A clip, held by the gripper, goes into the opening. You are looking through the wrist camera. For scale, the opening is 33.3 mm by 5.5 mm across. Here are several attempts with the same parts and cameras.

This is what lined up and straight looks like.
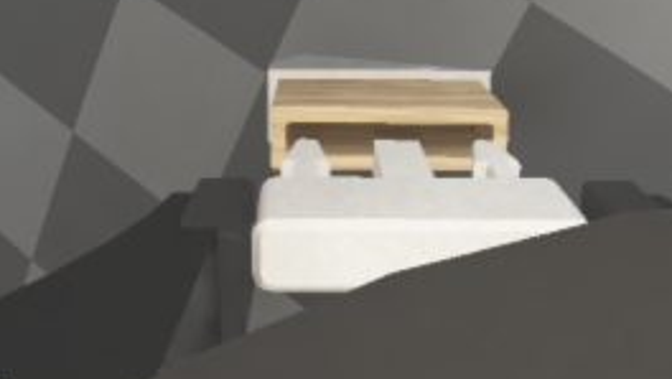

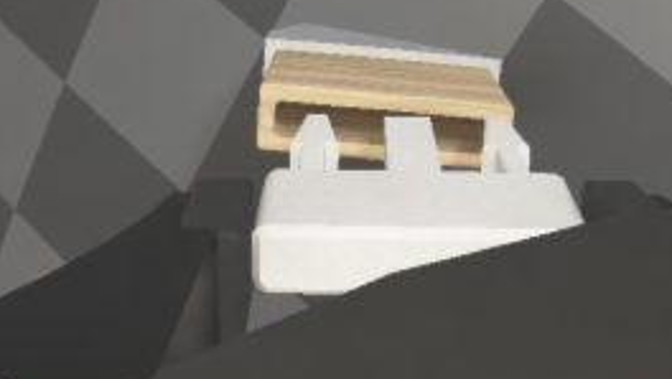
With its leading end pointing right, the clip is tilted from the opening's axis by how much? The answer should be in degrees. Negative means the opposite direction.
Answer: +0.8
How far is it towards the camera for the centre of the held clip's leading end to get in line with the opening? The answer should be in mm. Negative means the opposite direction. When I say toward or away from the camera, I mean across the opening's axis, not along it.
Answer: +1
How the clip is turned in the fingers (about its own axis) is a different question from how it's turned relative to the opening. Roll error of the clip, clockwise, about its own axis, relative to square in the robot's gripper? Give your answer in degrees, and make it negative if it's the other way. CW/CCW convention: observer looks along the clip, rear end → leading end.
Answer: -0.2
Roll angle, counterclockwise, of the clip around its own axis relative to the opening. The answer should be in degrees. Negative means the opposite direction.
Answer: +4.3
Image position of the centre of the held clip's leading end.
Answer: (406, 132)
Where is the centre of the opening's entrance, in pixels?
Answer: (385, 127)
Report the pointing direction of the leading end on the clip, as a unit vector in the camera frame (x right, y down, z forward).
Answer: [0.04, -0.38, 0.92]

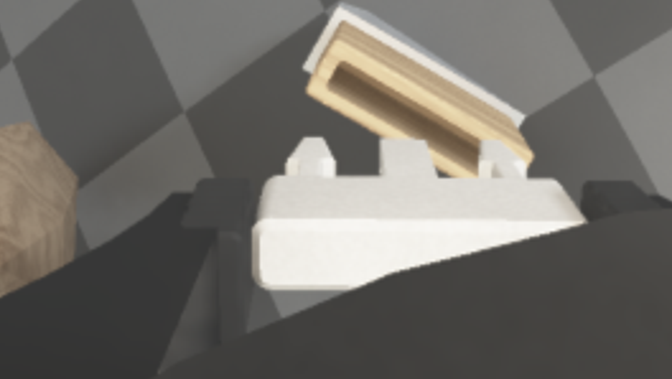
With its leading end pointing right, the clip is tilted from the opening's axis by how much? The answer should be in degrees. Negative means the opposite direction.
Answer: -2.0
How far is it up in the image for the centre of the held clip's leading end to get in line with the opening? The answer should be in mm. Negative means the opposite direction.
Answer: +1
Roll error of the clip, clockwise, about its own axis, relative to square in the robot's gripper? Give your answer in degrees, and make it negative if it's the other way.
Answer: 0.0
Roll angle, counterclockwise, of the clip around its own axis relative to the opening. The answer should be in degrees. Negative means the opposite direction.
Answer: +29.2
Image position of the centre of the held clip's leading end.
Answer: (402, 155)
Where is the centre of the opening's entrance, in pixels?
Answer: (421, 124)
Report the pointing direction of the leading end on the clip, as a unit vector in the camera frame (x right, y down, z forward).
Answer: [0.02, -0.29, 0.96]

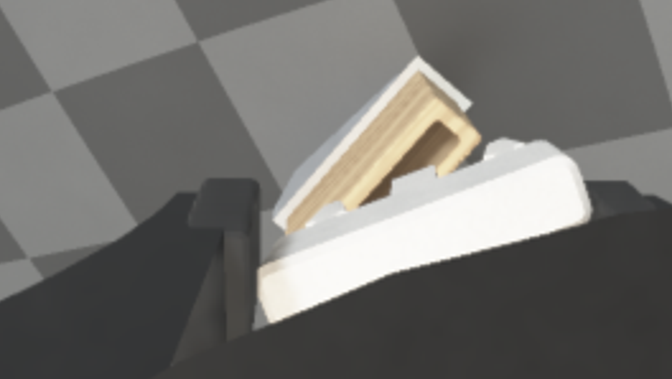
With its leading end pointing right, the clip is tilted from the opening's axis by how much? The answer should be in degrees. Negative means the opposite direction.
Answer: +3.2
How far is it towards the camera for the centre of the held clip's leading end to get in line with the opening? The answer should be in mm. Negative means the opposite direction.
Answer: -4
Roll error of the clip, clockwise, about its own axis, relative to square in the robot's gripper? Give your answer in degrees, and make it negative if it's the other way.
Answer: -21.9
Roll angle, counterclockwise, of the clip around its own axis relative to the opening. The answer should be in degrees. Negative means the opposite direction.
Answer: -27.7
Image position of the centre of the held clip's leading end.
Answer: (419, 187)
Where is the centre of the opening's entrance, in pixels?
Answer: (380, 206)
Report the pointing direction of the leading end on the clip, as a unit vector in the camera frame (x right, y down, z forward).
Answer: [0.09, -0.15, 0.98]

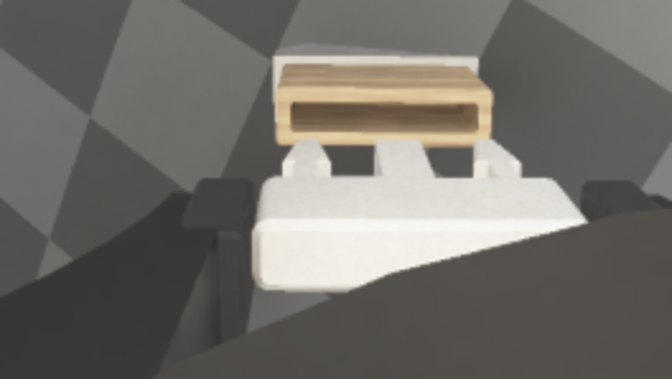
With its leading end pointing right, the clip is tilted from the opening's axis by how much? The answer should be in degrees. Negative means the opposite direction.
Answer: +0.1
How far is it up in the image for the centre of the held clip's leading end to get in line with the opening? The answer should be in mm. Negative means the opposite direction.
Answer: 0
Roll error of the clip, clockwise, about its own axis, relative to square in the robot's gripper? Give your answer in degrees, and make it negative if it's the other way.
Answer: 0.0
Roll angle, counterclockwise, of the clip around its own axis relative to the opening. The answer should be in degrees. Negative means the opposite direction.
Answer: 0.0
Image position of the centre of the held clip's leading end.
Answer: (396, 155)
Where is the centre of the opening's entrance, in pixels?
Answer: (384, 117)
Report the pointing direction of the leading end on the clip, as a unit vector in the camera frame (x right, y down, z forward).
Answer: [0.00, -0.29, 0.96]

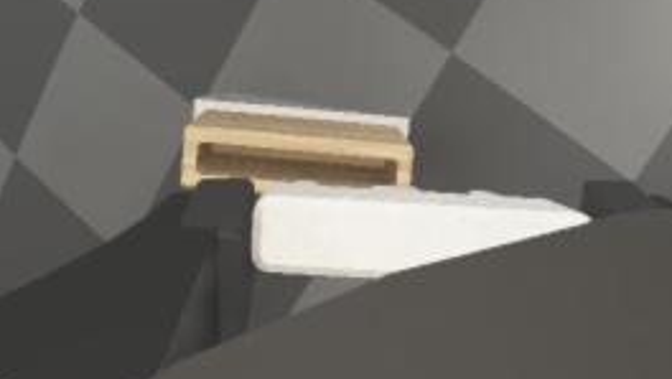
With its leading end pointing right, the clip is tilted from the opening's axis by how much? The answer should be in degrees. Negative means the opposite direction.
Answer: -0.3
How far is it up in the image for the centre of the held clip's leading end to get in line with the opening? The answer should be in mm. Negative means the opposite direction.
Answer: +3
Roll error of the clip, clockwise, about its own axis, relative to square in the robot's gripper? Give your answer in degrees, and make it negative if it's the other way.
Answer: +3.2
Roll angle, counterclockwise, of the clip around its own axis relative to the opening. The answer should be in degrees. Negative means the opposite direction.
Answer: +1.8
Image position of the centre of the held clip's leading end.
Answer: (392, 203)
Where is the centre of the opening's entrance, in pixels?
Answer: (296, 166)
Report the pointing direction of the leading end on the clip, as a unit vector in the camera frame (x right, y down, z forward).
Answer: [-0.02, -0.09, 1.00]

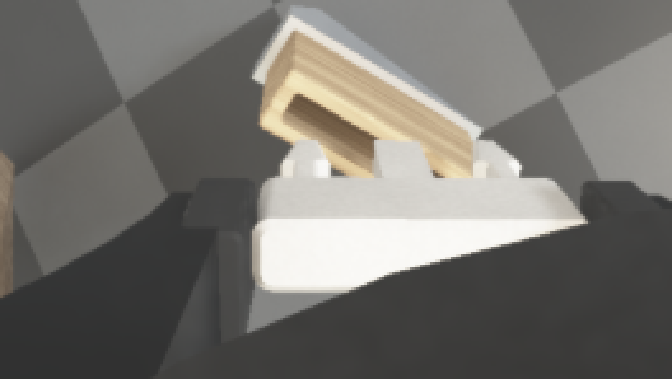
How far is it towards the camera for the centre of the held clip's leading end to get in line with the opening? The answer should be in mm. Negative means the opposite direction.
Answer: -2
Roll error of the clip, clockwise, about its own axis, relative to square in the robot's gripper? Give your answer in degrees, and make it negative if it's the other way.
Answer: 0.0
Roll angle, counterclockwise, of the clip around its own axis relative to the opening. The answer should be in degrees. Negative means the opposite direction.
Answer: +31.0
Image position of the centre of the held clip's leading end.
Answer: (395, 156)
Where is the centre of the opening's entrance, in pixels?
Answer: (379, 158)
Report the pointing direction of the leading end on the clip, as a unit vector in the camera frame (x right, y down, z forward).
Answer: [-0.01, -0.28, 0.96]

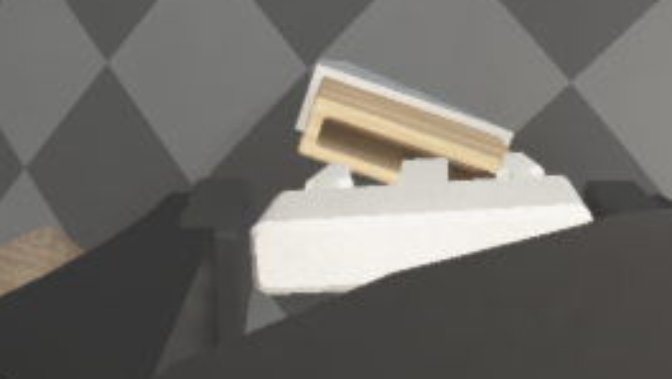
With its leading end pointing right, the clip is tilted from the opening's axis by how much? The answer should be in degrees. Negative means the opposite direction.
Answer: +4.6
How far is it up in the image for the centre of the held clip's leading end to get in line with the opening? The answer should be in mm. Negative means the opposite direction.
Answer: -3
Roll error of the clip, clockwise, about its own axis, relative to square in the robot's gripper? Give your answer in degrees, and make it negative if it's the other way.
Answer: -5.2
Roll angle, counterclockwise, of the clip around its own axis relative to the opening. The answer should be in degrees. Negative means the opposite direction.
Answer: +23.8
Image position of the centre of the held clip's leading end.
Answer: (426, 175)
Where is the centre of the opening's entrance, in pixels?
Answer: (412, 161)
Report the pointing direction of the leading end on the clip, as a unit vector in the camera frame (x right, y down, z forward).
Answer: [0.12, -0.20, 0.97]
